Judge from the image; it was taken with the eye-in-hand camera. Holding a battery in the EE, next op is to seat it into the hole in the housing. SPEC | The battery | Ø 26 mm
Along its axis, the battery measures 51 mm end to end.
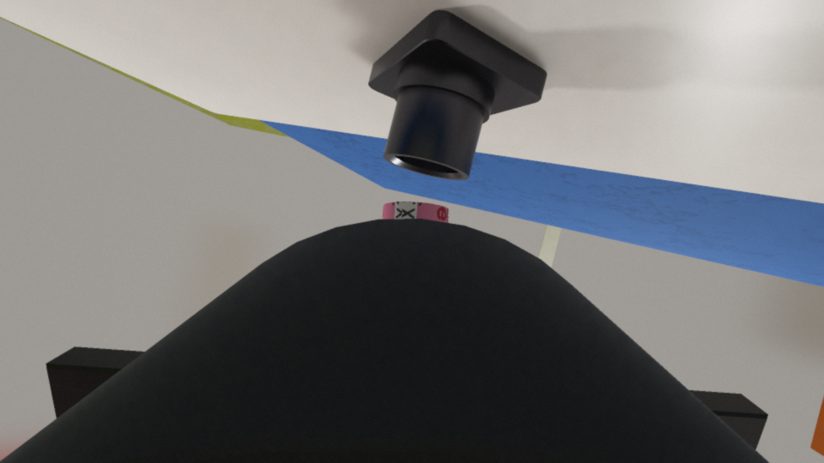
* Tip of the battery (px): [416, 207]
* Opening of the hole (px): [425, 168]
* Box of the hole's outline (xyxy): [393, 157, 458, 177]
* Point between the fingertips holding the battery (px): [412, 259]
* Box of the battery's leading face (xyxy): [383, 200, 449, 212]
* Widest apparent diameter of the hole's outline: 67 px
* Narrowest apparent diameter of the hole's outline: 12 px
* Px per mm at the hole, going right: 2.5
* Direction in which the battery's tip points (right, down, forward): [0.07, -0.99, 0.09]
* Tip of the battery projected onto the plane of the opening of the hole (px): [426, 168]
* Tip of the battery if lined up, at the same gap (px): [415, 207]
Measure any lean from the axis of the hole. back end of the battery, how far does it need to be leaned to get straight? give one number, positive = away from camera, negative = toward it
+6°
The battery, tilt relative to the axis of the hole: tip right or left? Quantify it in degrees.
10 degrees left
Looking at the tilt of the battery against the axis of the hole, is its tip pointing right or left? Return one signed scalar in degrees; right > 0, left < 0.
-10
